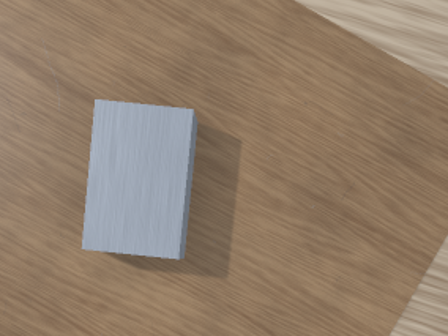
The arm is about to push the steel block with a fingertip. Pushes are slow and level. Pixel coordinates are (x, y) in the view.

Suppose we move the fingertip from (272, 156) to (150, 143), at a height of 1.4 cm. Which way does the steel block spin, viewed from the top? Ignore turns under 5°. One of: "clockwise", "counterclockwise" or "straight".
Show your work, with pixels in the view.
In the view, it goes mostly left.
The center of mass is at (142, 182).
The push's line passes above the center of mass.
Pushing left, above the center of mass, turns it counterclockwise.
Answer: counterclockwise
